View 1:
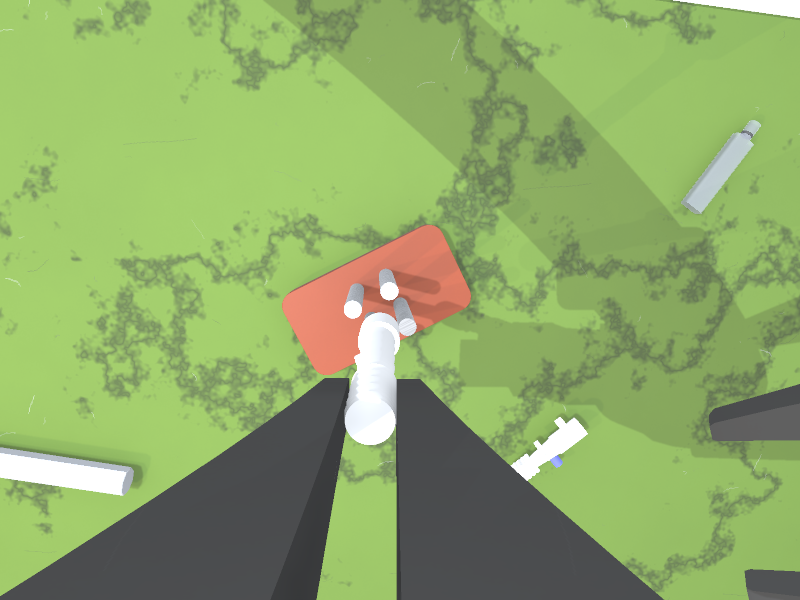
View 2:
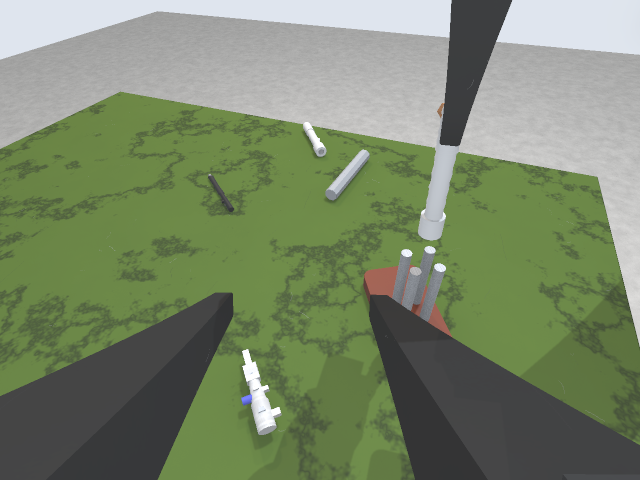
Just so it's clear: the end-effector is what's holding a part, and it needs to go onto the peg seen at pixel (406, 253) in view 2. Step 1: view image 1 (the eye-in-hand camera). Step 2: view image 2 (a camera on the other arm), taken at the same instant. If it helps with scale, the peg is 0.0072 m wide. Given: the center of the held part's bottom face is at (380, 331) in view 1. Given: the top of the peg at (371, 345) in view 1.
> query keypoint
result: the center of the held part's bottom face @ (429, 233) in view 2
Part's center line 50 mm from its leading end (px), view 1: (374, 378)
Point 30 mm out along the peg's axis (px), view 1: (371, 365)
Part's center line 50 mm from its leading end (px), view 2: (444, 159)
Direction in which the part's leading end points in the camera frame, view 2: [0.04, 0.76, 0.65]
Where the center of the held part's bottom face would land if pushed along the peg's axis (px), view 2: (422, 259)
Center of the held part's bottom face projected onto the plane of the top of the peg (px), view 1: (379, 319)

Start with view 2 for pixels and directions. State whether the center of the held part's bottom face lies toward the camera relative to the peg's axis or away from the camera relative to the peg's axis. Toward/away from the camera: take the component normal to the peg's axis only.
Toward

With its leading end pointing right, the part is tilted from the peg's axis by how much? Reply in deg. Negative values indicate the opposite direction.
2.3

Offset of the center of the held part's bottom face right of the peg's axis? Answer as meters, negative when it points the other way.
0.011

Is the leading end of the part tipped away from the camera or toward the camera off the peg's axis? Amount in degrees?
Toward, 2.3°

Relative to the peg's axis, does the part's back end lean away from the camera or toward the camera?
Away

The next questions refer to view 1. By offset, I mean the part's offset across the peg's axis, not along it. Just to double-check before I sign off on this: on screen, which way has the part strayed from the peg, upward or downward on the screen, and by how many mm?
Upward, 11 mm

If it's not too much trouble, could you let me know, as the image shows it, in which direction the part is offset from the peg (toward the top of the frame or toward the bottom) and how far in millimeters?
Toward the top of the frame, 11 mm
